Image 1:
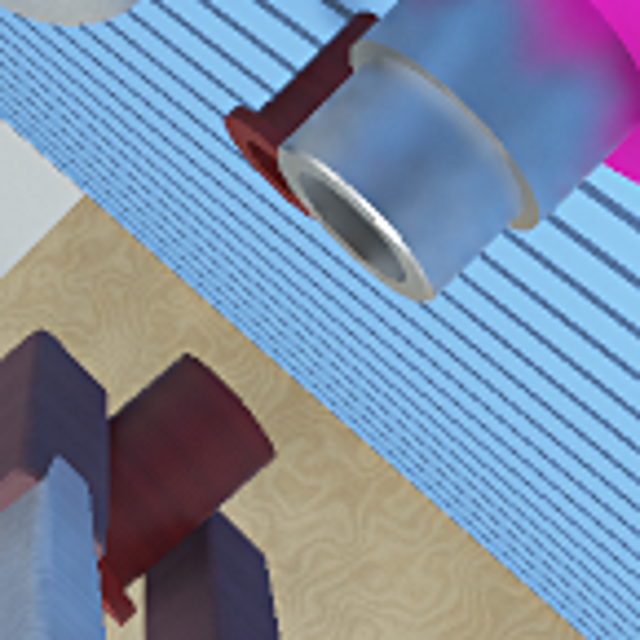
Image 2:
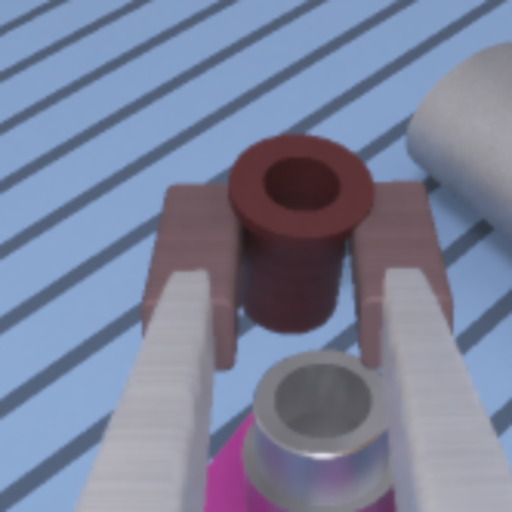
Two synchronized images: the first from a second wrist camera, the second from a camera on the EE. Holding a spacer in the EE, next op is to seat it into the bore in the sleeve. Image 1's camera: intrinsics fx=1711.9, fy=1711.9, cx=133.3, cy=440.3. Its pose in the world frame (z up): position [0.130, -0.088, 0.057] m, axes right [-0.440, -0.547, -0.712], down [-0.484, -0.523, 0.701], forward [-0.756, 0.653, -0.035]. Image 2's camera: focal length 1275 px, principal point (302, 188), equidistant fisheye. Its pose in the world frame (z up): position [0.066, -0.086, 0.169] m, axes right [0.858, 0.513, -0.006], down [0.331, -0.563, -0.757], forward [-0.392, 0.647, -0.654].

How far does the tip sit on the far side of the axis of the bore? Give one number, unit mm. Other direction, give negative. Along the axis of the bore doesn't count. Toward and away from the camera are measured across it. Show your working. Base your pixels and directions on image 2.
Image 2: tip at (288, 296), bore at (322, 400)
Image 1: tip at (228, 406), bore at (351, 227)
Let g be the gap along the axis, d the offset away from image 2's camera, and s the offset to the right in image 2
s ≈ -4.9 mm
In image 2 it looks 14.4 mm out along the axis: 0.64 g + 0.77 d + 0.02 s = 14.4
In image 1 it looks 20.7 mm out along the axis: 0.98 g + 0.2 d - 0.07 s = 20.7
Solving: g = 20.4 mm, d = 1.9 mm
=> 1.9

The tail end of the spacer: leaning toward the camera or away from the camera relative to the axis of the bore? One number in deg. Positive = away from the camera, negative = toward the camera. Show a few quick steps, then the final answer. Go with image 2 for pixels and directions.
Tip at (288, 296)
20 mm back along its center line: (300, 195)
If it were straight, that would be at (286, 187)
The difference has a component of 7.7 px toward the camera
At about 5.13 px/mm, that's 7.7 / 5.13 = 1.5 mm
Its tail end leans asin(1.5 / 20) = 4° that way, so its tip points away from the camera
=> -4

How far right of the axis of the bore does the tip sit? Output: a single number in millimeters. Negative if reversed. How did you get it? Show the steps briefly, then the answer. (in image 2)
Tip at (288, 296), bore at (322, 400)
Gap along the axis ≈ 20.4 mm
Pushed straight in, it lands at (290, 390)
Its miss has a component of 32.7 px left
Scale that way ≈ 6.68 px/mm
Offset = 32.7 / 6.68 = 4.9 mm
=> -4.9

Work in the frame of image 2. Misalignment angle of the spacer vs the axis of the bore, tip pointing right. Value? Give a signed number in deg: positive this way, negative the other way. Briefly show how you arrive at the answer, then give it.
Tip at (288, 296)
20 mm back along its center line: (300, 195)
If it were straight, that would be at (286, 187)
The difference has a component of 14.5 px right
At about 7.82 px/mm, that's 14.5 / 7.82 = 1.9 mm
Its tail end leans asin(1.9 / 20) = 5° that way, so its tip points left
=> -5
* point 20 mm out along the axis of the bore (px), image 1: (205, 372)
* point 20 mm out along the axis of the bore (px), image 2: (323, 307)
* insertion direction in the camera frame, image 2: [0.01, 0.76, 0.65]
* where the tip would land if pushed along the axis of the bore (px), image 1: (375, 262)

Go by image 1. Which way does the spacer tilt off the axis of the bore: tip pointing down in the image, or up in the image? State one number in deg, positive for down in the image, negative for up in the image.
4

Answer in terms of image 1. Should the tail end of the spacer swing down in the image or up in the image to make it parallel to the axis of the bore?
down
